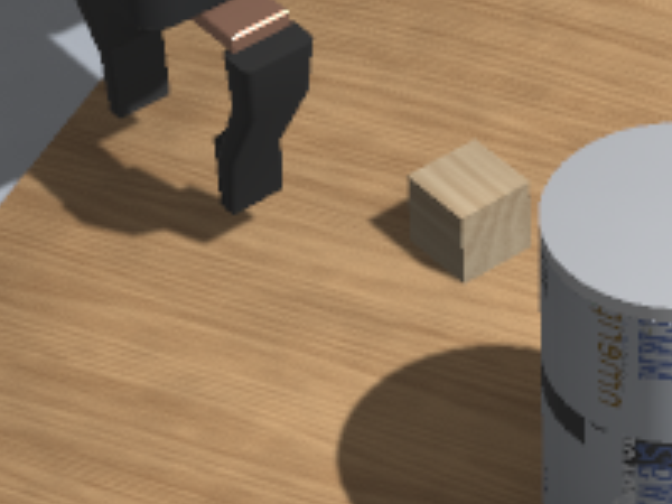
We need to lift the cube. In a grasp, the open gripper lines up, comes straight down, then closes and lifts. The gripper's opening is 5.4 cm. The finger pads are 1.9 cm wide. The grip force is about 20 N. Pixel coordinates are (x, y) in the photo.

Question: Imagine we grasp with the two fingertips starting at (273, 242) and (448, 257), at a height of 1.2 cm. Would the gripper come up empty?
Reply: Yes.
